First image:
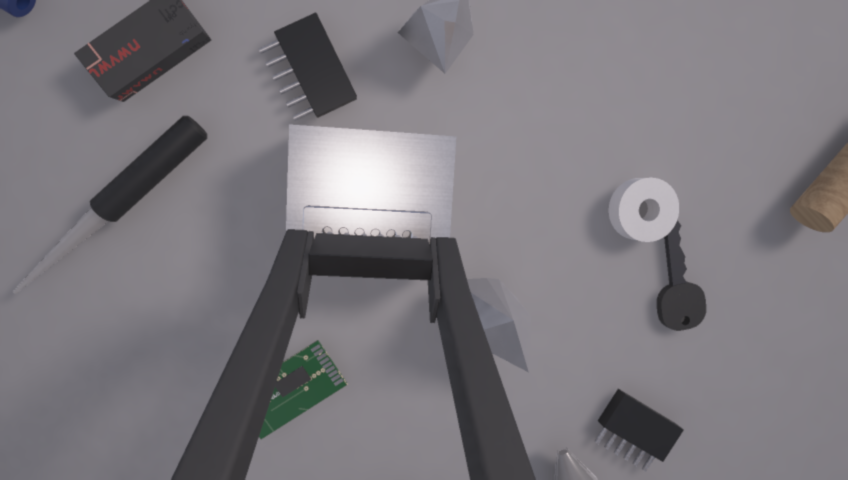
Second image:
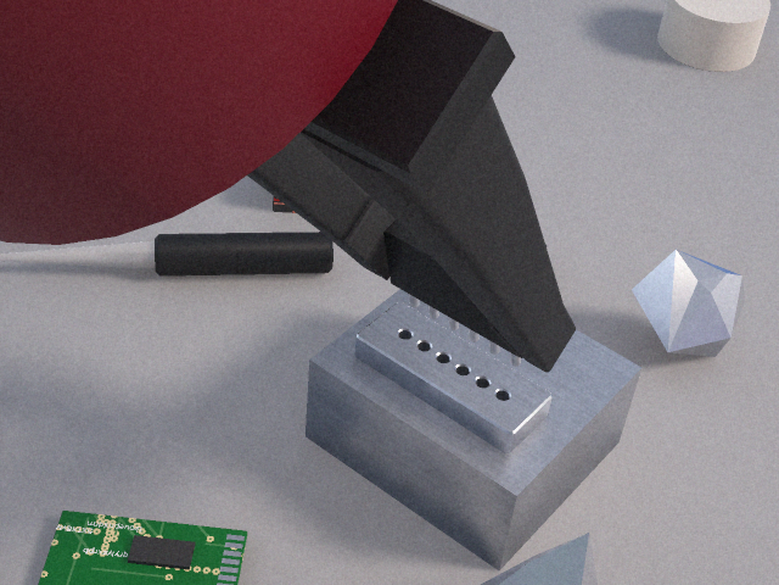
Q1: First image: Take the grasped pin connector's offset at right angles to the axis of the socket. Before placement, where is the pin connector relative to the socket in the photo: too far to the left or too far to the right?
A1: It's too far to the right.
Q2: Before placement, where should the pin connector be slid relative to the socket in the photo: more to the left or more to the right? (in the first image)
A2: It should be slid more to the left.
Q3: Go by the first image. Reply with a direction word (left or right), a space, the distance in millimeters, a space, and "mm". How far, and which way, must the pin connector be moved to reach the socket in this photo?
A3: left 1 mm
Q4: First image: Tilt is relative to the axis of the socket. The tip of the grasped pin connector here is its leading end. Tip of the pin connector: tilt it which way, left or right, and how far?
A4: 2° to the left
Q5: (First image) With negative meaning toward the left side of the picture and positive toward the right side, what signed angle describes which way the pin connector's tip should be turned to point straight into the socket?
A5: -2°
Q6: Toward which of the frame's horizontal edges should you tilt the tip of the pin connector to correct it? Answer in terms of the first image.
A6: Toward the bottom edge
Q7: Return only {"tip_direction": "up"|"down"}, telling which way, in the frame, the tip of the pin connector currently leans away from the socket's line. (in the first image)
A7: {"tip_direction": "up"}
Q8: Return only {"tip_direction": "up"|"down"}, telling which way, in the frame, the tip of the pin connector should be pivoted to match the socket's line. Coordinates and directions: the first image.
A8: {"tip_direction": "down"}
